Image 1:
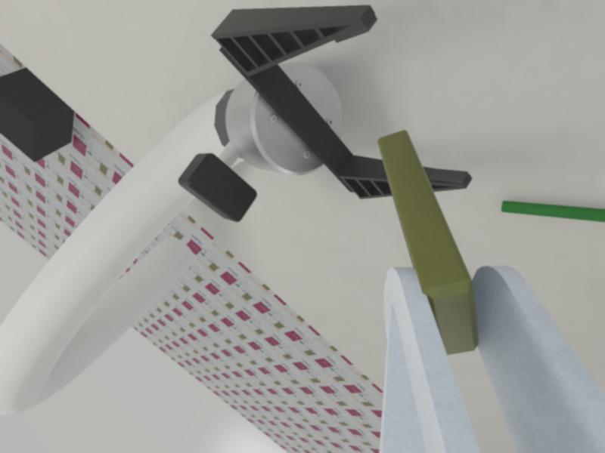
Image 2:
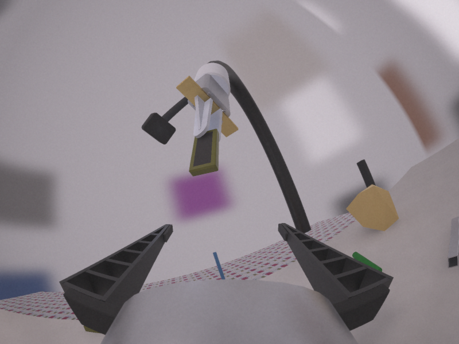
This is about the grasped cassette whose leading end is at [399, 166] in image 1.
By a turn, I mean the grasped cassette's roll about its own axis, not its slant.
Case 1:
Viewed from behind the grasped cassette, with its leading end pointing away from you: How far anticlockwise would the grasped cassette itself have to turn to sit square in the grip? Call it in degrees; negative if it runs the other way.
-20
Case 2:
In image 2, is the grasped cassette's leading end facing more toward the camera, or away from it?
toward
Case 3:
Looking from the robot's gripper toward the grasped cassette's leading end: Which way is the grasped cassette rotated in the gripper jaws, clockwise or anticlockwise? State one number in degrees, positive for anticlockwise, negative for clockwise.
20
